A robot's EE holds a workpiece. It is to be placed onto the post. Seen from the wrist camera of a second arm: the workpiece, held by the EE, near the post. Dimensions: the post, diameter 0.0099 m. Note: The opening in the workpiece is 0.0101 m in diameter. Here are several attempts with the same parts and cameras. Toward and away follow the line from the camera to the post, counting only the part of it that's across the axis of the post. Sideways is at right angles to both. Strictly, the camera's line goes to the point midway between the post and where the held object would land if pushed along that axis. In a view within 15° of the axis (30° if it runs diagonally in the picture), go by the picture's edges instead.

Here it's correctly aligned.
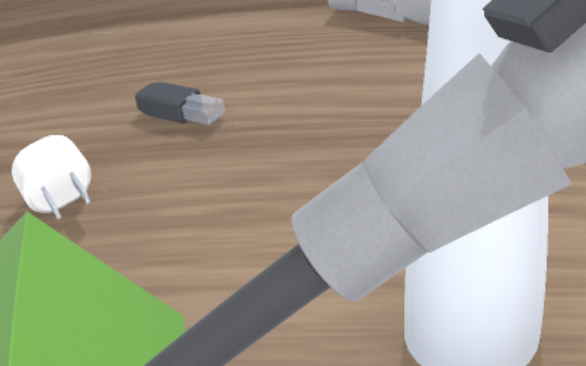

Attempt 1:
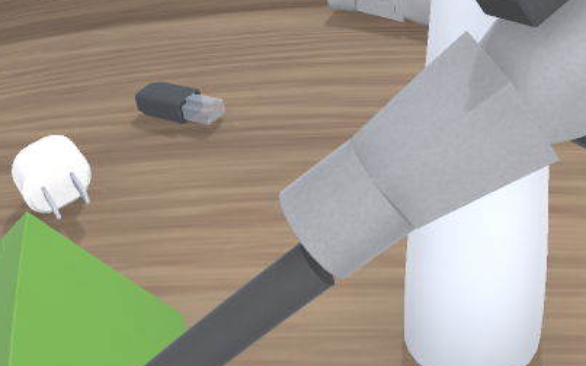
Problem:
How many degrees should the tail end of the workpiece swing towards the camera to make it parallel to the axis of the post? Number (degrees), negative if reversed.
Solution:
0
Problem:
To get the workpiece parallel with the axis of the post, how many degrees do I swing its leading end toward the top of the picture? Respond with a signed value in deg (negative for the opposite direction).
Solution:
0
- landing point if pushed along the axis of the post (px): (303, 242)
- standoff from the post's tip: 2.4 mm

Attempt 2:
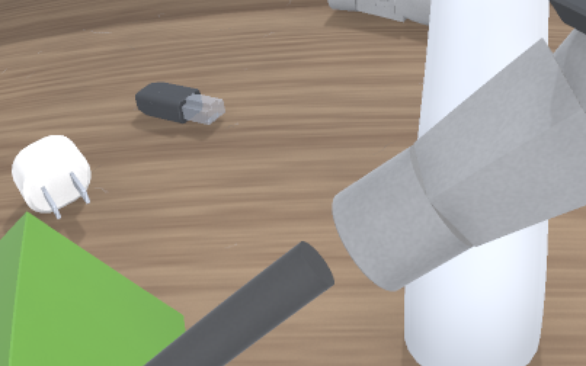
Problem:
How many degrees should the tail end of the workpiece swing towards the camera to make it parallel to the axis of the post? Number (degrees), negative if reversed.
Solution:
-9
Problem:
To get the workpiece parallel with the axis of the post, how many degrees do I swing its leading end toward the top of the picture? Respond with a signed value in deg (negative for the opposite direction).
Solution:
-3
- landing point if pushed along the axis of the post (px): (319, 276)
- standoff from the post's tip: 10.6 mm

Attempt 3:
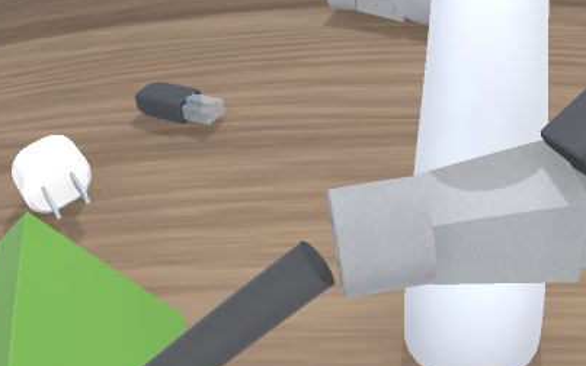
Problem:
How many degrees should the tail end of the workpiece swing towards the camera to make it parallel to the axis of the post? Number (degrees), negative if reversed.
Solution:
16
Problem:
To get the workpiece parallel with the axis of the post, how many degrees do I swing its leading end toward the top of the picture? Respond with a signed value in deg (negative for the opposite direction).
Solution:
-26
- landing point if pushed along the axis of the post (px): (313, 260)
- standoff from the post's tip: 5.1 mm

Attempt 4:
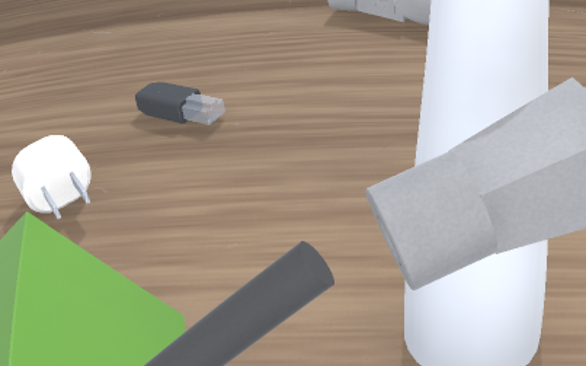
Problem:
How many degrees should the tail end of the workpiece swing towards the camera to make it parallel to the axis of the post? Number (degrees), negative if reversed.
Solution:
14
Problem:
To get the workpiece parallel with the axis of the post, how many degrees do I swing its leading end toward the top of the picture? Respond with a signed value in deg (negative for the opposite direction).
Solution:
-10
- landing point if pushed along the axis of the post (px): (327, 283)
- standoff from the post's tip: 13.5 mm

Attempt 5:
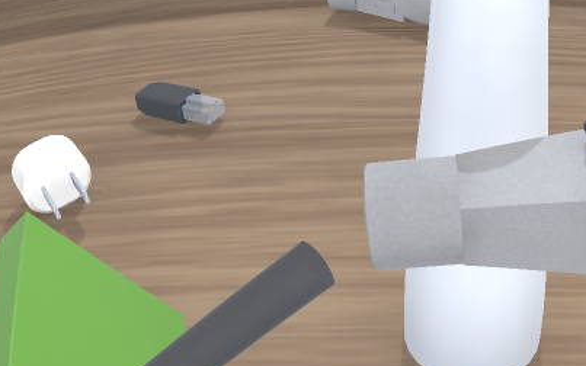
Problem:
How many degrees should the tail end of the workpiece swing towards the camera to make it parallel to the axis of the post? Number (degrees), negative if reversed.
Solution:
4
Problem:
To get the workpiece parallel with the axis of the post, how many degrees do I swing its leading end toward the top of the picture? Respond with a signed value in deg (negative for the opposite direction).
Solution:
-30
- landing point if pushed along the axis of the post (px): (318, 255)
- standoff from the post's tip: 12.2 mm

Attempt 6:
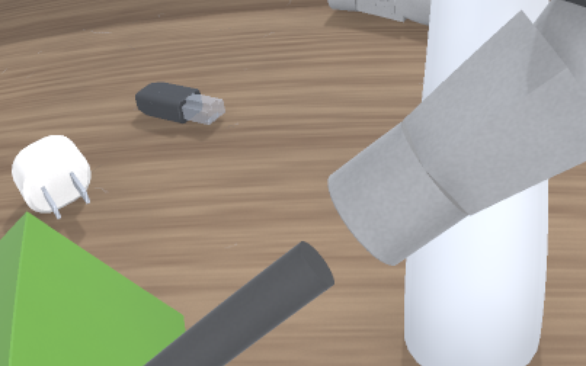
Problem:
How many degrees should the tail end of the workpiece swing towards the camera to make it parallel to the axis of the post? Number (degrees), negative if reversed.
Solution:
-6
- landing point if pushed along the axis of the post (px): (311, 257)
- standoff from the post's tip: 11.8 mm

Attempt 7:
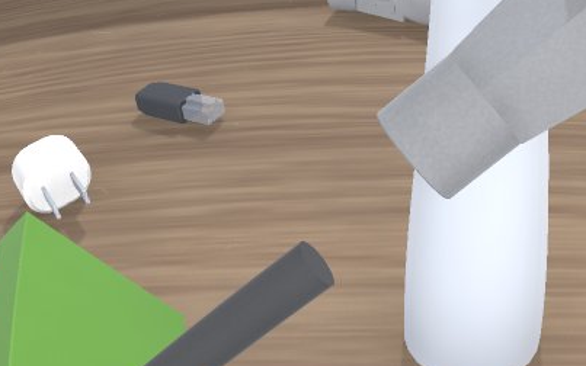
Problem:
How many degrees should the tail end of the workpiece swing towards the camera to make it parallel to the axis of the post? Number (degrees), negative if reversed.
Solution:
-1
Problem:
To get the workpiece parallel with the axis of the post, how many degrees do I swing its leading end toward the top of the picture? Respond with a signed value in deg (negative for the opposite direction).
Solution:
4
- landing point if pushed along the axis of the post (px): (300, 238)
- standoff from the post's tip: 25.2 mm
